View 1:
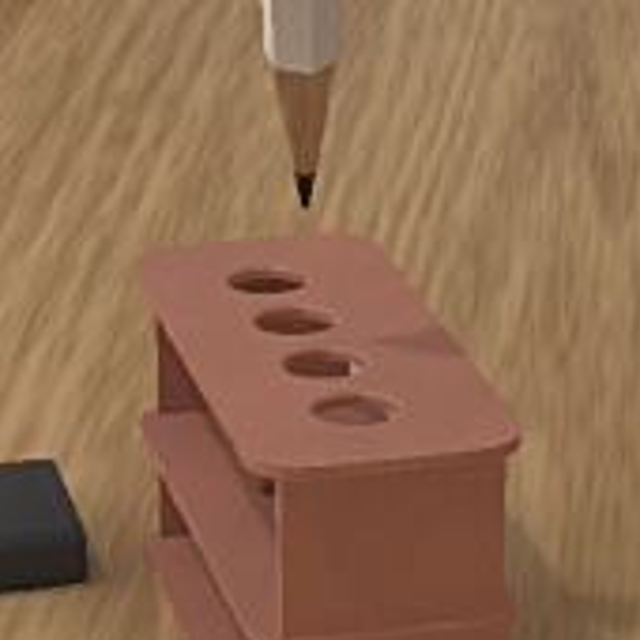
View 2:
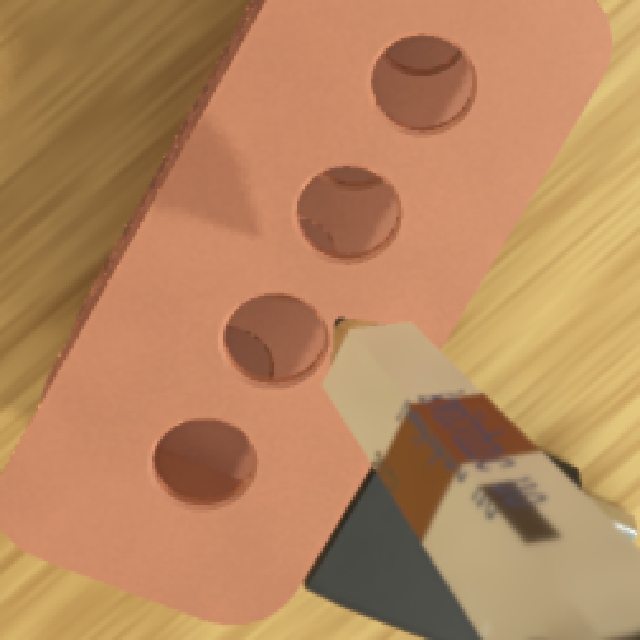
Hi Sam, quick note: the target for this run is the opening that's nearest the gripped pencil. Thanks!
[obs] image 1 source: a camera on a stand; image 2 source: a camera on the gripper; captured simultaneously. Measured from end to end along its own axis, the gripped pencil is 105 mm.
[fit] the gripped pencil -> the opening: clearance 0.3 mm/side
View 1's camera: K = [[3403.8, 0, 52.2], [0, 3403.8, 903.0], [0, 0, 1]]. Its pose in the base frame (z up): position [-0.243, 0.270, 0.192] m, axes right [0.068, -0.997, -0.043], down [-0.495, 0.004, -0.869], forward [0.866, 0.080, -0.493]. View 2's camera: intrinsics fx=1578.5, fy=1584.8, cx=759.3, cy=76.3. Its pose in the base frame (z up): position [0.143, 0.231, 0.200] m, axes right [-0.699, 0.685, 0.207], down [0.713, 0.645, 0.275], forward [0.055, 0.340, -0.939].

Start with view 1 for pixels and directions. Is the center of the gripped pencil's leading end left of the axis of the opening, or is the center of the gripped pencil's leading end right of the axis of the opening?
Left
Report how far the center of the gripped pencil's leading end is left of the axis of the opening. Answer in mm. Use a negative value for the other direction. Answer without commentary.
+2.5
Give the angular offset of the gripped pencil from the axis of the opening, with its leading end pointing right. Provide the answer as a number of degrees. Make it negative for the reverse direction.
0
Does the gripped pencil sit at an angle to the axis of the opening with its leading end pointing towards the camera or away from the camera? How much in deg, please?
Away, 17 deg
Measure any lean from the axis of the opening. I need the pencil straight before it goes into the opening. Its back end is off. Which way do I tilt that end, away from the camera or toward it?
Away from the camera.
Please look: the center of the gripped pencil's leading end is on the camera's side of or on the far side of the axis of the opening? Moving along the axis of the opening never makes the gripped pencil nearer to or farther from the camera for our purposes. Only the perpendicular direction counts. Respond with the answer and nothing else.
Far side
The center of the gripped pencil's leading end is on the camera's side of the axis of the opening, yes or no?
No
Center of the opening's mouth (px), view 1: (324, 362)
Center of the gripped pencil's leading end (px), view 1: (305, 206)
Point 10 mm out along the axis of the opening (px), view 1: (324, 292)
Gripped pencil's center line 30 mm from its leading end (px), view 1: (302, 9)
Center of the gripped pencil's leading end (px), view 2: (339, 322)
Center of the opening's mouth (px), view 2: (347, 214)
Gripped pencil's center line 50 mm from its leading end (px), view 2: (449, 459)
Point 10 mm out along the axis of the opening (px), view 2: (343, 247)
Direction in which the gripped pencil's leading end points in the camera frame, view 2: [-0.40, -0.06, 0.91]
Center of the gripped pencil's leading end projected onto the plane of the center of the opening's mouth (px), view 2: (347, 245)
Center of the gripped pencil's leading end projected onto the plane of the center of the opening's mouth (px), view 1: (306, 355)
